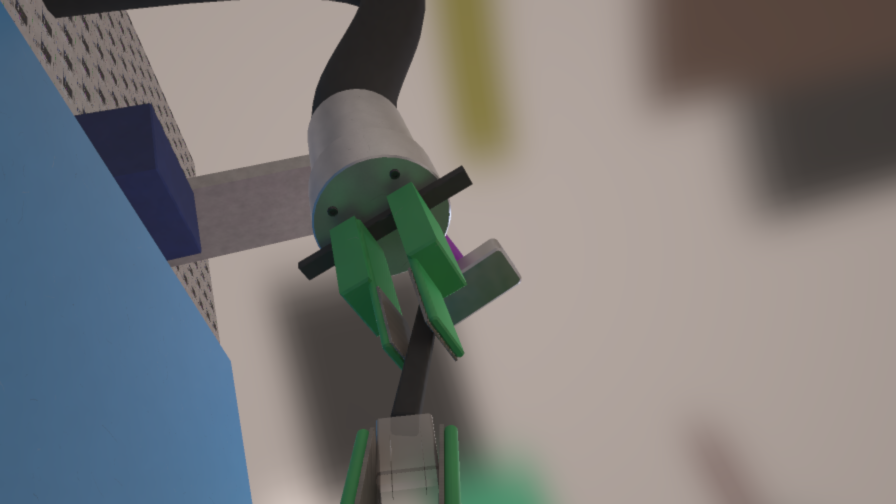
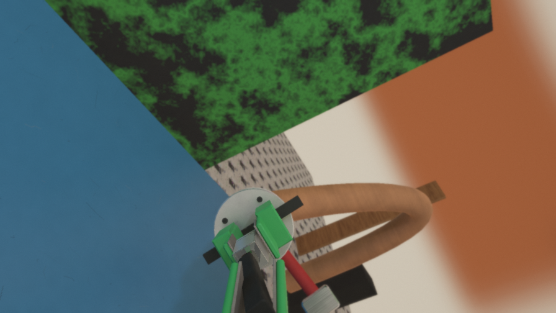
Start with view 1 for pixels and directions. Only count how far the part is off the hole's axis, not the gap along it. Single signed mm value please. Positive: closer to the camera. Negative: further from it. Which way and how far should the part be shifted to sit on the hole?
2
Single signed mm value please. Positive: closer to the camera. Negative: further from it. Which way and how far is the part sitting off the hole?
-2
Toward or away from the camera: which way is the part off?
Away from the camera
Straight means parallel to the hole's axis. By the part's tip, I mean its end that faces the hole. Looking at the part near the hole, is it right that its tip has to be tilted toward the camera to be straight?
No
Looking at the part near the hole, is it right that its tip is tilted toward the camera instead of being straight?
Yes
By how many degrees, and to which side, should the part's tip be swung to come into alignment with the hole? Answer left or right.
10 degrees, right
